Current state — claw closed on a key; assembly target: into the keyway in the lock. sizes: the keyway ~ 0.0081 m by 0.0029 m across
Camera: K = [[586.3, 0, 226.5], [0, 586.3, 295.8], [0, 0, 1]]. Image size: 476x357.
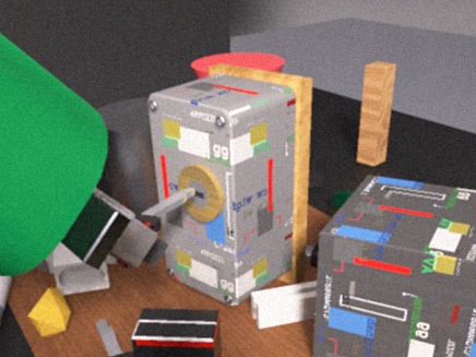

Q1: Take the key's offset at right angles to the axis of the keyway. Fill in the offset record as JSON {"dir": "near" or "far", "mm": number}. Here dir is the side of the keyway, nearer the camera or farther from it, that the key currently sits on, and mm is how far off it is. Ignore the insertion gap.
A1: {"dir": "near", "mm": 9}

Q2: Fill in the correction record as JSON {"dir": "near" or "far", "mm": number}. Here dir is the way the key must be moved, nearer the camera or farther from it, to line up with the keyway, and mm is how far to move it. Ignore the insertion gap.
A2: {"dir": "far", "mm": 9}
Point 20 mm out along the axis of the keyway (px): [167, 208]
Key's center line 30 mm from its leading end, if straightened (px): [143, 213]
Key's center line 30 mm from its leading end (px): [151, 215]

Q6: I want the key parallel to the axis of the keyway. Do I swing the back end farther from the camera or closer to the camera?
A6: Farther
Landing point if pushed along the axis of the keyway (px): [206, 184]
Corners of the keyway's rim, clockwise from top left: [191, 189], [203, 193], [204, 199], [192, 195]
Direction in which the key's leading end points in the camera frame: [0.53, -0.47, 0.70]

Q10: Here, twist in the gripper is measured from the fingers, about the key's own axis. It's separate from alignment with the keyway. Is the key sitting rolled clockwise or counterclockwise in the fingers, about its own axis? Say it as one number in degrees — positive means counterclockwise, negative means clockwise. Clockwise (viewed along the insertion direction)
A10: 14
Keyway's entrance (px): [197, 194]
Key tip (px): [192, 190]
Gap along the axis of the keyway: 9 mm
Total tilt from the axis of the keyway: 10°
